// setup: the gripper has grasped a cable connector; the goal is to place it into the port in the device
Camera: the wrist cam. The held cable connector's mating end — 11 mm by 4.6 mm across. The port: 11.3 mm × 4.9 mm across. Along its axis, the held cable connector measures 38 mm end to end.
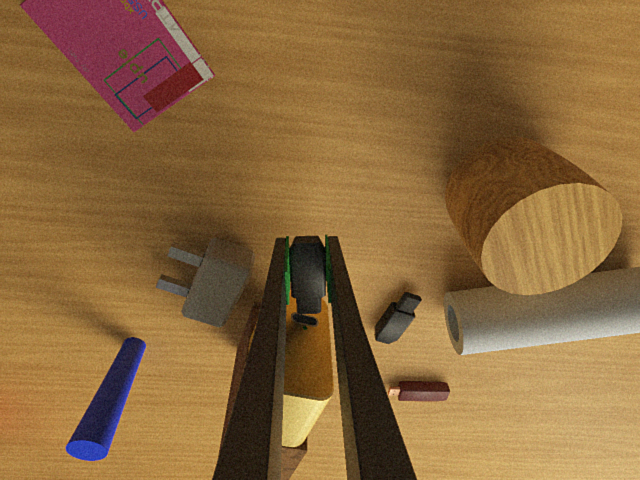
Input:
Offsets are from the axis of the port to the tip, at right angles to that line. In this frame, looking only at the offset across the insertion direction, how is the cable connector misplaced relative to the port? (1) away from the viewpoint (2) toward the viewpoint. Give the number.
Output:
1

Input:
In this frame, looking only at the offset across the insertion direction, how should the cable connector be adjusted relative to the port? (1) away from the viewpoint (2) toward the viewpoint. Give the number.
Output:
2

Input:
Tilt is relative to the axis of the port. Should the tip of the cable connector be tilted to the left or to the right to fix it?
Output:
The tip should be tilted to the left.
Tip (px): (309, 310)
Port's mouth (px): (304, 319)
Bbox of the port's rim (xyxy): [292, 313, 316, 325]
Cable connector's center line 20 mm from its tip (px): (307, 275)
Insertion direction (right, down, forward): [-0.34, 0.78, 0.52]
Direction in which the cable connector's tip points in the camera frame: [0.01, 0.85, 0.53]
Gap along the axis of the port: 2.9 mm
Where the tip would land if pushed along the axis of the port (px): (306, 315)
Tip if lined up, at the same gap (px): (306, 315)
